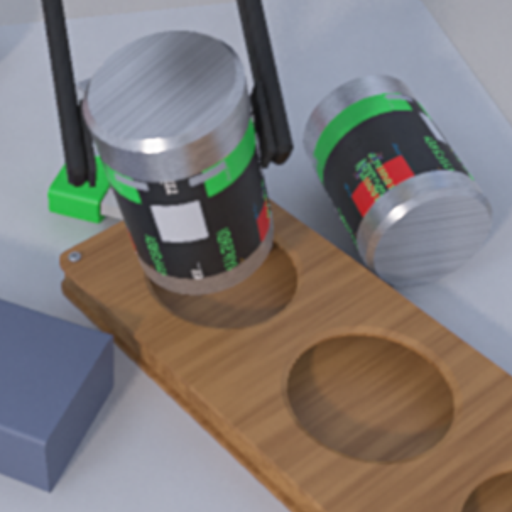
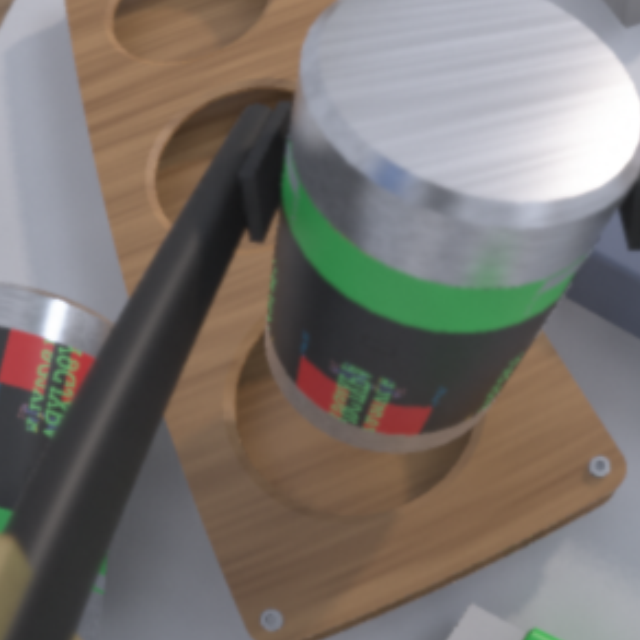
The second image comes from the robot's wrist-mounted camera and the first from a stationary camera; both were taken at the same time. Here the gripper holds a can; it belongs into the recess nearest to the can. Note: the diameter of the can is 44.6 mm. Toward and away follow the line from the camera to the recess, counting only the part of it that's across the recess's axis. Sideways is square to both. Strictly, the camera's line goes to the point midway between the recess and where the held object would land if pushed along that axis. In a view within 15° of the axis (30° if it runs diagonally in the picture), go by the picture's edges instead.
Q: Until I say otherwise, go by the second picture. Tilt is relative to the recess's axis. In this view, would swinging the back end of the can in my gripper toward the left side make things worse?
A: No
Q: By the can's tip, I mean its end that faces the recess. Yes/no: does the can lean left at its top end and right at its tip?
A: no
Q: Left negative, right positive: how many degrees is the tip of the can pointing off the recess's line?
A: -16°
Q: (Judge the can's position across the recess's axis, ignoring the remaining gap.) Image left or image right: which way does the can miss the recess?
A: Image right
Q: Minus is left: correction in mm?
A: -9.0 mm
